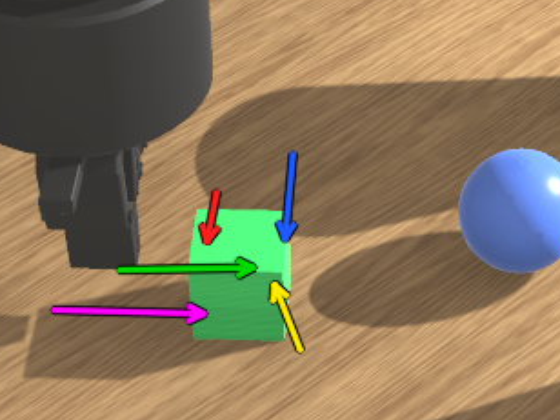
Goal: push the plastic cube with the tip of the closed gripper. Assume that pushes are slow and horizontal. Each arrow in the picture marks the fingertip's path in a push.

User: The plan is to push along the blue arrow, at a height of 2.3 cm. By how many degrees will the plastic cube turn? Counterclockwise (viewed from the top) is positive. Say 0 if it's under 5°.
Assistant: -9
